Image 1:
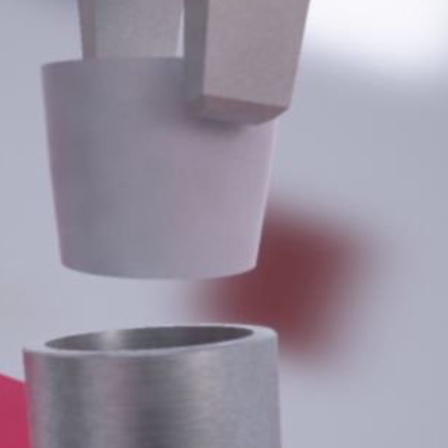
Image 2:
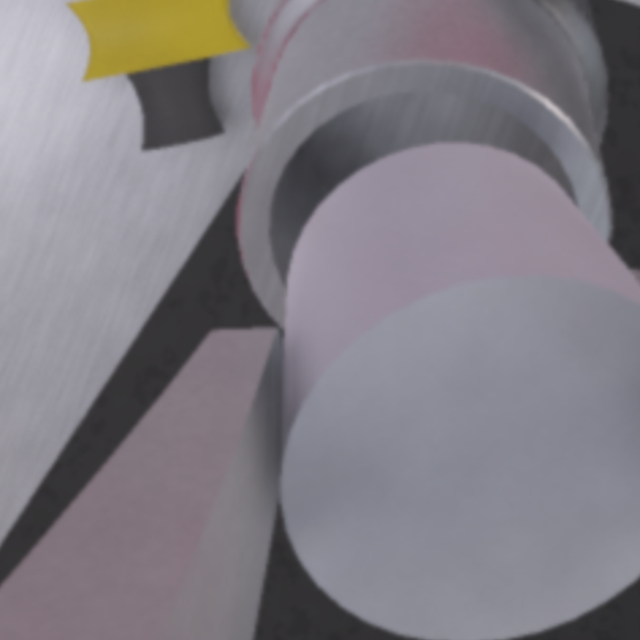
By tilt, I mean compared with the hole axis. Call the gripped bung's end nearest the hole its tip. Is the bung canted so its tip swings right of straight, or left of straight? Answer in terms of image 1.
Left

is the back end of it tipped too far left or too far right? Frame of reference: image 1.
right

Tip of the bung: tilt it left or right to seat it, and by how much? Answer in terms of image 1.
Right by 4°

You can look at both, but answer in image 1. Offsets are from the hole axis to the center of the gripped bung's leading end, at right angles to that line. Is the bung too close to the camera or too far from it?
Too close

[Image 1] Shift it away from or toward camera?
Away

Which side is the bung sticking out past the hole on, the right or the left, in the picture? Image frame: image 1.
right

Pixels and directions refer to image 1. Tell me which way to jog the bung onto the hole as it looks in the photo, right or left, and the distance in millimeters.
Left, 2 millimeters

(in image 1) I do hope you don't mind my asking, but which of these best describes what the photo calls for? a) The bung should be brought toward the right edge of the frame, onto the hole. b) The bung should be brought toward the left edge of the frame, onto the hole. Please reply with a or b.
b

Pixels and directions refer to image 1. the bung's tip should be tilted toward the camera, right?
yes

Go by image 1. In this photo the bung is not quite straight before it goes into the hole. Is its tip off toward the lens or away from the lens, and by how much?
Away from the lens, 10°
